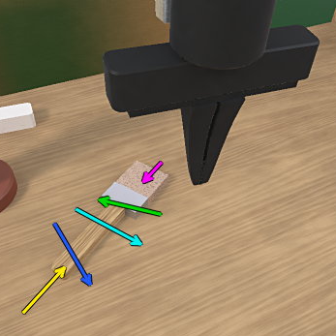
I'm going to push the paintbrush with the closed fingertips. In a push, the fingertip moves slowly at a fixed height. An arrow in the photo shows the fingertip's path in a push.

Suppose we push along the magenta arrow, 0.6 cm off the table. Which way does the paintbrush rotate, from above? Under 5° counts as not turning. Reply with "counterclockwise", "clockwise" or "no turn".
no turn
